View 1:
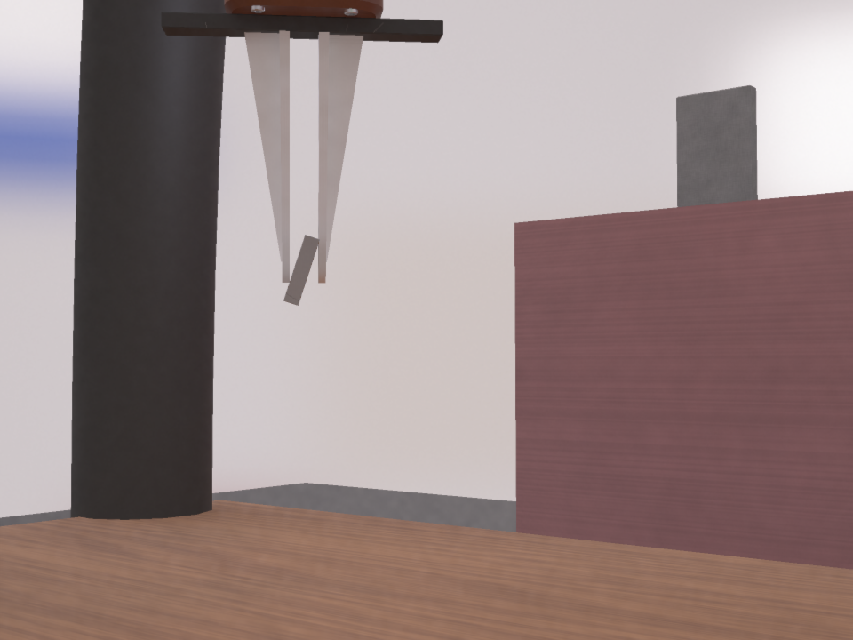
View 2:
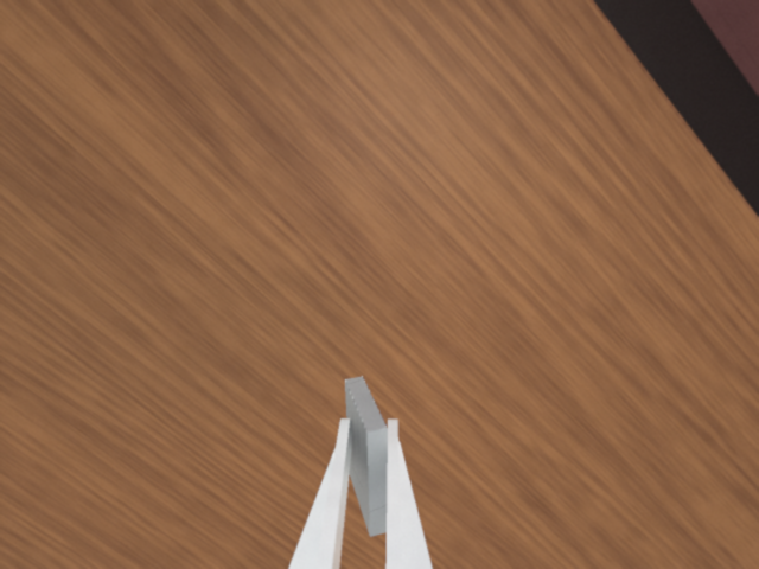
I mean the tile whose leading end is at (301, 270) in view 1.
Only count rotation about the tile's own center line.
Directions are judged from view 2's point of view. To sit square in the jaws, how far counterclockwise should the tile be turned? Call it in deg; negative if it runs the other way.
-18
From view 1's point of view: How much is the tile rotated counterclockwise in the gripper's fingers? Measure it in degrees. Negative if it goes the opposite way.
-18
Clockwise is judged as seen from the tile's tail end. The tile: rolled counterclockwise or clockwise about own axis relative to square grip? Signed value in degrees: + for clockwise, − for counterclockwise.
-18
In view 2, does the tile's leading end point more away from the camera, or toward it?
Away
